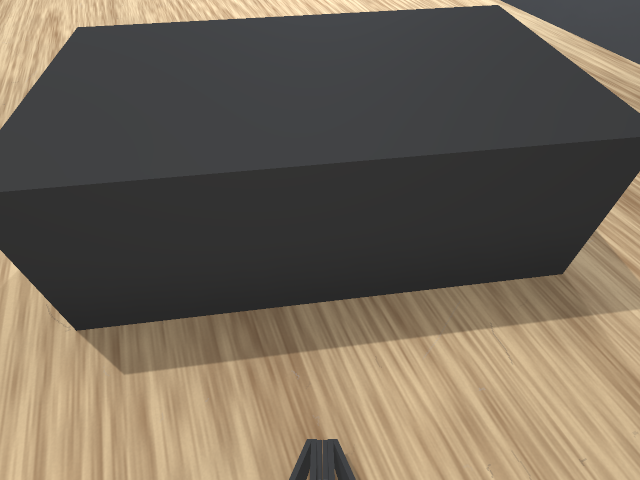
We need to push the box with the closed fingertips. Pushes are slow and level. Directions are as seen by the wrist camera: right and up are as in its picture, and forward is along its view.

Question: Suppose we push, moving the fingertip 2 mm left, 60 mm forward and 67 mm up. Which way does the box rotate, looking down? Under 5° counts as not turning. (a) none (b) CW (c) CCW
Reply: a
